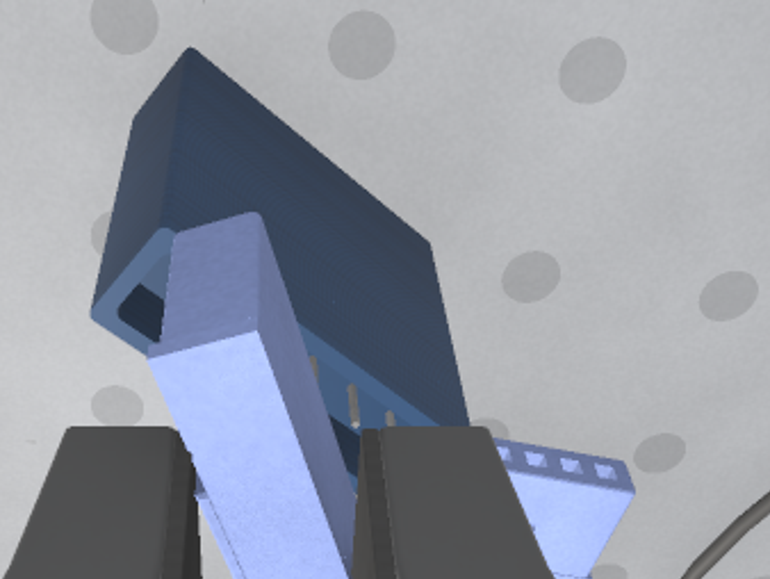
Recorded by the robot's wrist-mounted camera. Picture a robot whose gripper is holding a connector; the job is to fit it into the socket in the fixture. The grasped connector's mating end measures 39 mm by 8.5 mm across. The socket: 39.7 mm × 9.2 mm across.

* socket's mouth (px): (293, 389)
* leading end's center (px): (276, 388)
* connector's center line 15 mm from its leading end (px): (277, 482)
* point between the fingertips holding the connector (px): (276, 505)
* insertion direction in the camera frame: [0.00, -0.67, 0.74]
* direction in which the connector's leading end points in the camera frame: [0.00, -0.67, 0.74]
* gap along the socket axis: 2.3 mm
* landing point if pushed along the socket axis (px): (276, 375)
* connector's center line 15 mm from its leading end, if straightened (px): (277, 482)

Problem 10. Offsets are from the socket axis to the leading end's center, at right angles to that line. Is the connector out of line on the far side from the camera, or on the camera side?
On the camera side, 1.8 mm.

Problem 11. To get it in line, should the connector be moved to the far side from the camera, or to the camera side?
To the far side from the camera, 1.8 mm.

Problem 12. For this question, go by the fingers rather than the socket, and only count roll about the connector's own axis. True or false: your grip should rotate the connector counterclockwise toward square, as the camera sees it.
False

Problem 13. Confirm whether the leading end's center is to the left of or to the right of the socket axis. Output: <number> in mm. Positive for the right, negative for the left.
-1.8

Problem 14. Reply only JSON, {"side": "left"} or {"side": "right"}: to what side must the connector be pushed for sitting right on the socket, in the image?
{"side": "right"}

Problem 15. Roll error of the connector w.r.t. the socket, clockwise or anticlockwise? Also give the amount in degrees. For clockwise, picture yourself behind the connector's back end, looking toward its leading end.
33° clockwise

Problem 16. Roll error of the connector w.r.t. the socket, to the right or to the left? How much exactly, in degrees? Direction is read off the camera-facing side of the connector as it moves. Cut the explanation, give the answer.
33° right

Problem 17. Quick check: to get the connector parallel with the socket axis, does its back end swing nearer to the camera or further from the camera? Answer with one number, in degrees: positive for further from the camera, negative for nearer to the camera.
0
